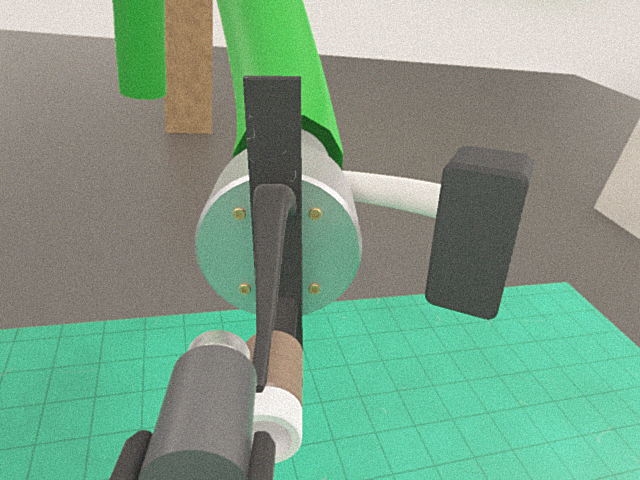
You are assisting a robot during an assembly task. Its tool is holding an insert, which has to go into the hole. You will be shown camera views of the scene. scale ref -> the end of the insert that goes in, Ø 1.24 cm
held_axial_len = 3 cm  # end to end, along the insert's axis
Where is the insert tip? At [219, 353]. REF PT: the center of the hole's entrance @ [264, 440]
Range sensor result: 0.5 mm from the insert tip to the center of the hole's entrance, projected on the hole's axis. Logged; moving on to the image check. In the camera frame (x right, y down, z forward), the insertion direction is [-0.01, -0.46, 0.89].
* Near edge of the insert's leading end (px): [222, 330]
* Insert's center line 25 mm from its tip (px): [199, 458]
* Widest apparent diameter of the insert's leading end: 59 px
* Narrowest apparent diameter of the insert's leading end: 46 px
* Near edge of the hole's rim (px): [268, 420]
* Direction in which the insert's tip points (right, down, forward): [-0.06, -0.44, 0.90]
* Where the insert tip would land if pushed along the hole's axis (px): [219, 352]
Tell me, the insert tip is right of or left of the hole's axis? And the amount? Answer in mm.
Left, 12 mm
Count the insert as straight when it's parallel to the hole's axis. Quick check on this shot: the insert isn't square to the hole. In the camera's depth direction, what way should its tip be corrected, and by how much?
Toward the camera, 2.1°
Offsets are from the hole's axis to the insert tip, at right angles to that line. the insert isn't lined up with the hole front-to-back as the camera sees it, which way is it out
forward, toward the camera
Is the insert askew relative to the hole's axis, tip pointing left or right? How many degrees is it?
Left, 2.3 degrees
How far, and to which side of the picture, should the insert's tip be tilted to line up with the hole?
2.3° to the right
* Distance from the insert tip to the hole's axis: 27 mm
